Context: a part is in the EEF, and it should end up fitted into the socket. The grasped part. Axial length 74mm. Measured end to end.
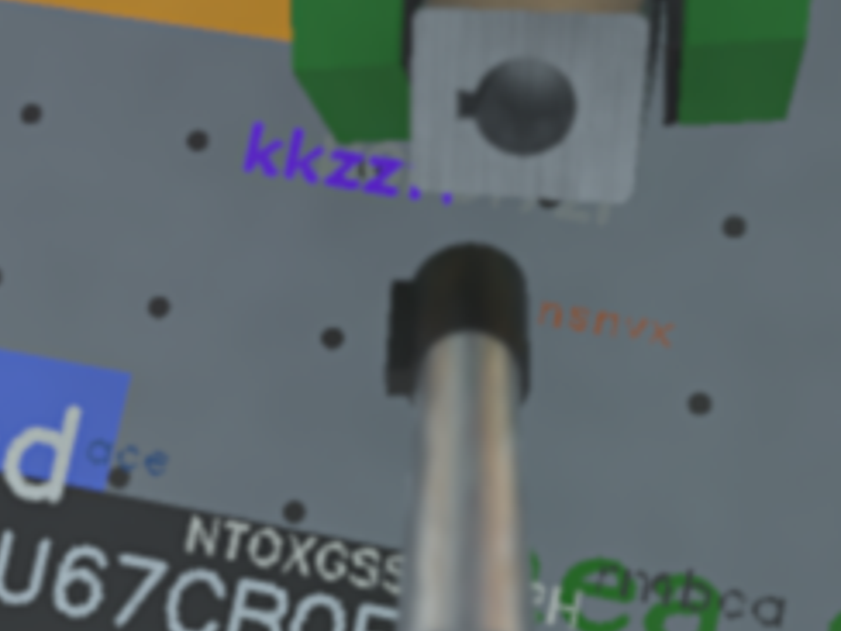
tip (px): (468, 289)
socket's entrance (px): (524, 107)
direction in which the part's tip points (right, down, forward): [0.13, -0.69, 0.71]
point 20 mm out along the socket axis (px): (484, 222)
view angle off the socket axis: 24°
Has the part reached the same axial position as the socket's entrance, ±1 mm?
no
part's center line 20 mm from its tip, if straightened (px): (413, 452)
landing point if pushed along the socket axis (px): (524, 125)
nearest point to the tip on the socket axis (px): (468, 270)
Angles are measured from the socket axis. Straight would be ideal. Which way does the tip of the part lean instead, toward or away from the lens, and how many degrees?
Toward the lens, 2°
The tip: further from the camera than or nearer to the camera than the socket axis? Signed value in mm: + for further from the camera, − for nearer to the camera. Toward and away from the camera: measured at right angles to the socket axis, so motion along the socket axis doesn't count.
1.4
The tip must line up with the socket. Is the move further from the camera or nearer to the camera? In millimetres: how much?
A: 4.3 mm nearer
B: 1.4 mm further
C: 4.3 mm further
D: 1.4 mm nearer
D
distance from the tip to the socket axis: 1.5 mm
